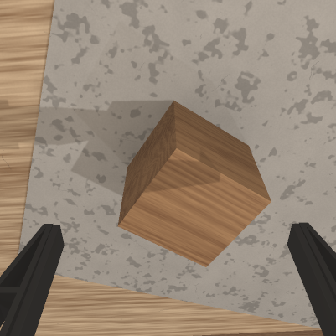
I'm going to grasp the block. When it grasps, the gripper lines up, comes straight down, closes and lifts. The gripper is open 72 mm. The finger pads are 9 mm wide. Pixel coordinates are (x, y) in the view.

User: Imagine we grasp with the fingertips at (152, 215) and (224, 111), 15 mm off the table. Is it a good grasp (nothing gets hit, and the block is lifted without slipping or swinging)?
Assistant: Yes
